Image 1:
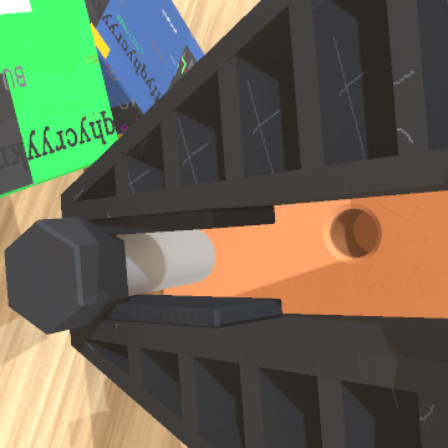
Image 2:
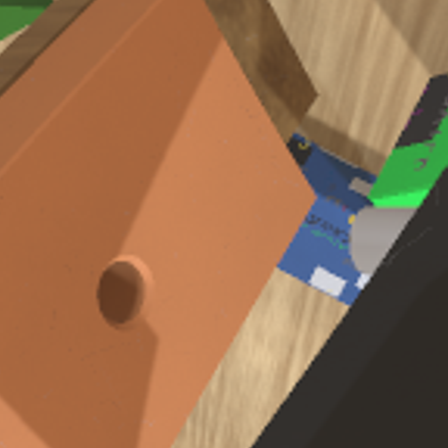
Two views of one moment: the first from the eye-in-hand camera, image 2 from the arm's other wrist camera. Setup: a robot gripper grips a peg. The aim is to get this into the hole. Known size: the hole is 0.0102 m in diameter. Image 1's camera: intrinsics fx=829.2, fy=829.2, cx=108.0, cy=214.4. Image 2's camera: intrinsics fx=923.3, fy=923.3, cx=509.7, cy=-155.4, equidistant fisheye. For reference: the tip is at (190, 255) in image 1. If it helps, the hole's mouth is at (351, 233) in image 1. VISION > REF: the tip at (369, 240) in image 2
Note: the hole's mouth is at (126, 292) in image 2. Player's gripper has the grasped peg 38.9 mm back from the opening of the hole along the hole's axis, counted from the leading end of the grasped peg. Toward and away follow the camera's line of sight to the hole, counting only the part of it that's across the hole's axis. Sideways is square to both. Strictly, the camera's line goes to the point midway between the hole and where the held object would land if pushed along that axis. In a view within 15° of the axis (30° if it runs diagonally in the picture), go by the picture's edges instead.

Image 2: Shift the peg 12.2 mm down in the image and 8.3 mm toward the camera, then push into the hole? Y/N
Yes. It's already straight, so go ahead.
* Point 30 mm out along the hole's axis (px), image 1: (288, 241)
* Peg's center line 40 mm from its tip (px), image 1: (40, 277)
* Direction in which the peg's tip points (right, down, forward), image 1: [0.60, -0.04, 0.80]
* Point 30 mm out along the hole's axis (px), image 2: (276, 318)
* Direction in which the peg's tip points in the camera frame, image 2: [-0.91, 0.17, 0.38]
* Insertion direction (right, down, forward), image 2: [-0.91, 0.17, 0.38]
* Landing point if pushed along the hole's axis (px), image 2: (170, 224)
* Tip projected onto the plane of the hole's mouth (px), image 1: (285, 243)
